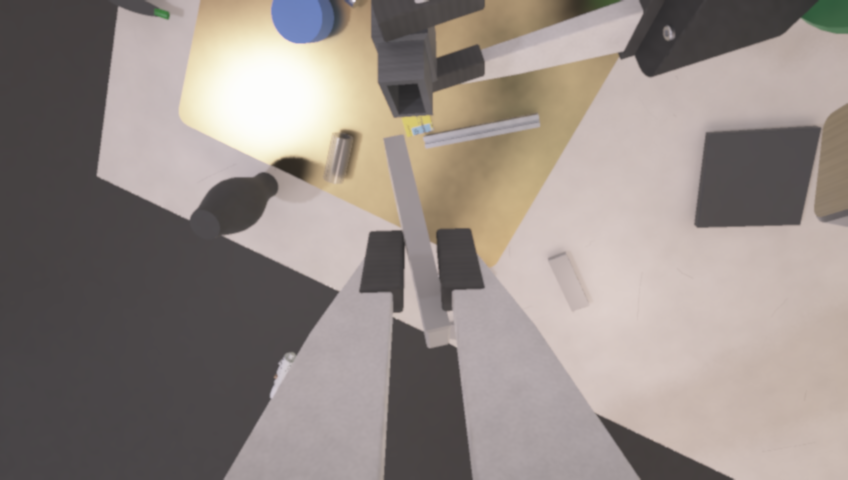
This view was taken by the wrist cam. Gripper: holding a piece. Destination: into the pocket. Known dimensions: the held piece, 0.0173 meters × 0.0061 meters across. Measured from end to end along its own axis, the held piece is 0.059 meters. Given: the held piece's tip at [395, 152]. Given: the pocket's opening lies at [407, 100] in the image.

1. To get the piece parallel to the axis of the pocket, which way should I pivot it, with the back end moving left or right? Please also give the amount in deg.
left, 10°

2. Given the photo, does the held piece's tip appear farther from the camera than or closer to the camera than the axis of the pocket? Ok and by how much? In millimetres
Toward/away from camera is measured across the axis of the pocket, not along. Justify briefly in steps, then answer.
Tip at [395, 152], pocket at [407, 100]
Gap along the axis ≈ 16.2 mm
Pushed straight in, it lands at [395, 102]
Its miss has a component of 2.2 px farther from the camera
Scale that way ≈ 1.45 px/mm
Offset = 2.2 / 1.45 = 1.5 mm
Answer: farther, 1.5 mm

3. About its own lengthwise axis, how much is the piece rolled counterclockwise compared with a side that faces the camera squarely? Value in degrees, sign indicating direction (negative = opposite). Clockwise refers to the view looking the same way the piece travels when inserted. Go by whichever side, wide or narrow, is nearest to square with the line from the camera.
-3

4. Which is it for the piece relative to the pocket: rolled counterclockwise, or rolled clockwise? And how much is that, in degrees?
clockwise, 7°

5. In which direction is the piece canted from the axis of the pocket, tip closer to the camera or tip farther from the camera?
farther

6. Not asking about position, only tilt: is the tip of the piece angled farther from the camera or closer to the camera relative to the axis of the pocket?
farther

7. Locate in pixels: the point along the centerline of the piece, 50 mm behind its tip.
[431, 306]

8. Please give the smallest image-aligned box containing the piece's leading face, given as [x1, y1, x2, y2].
[384, 134, 405, 168]

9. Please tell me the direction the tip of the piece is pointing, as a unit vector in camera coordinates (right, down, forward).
[-0.21, -0.88, 0.42]

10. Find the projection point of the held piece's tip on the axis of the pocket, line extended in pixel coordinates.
[408, 150]
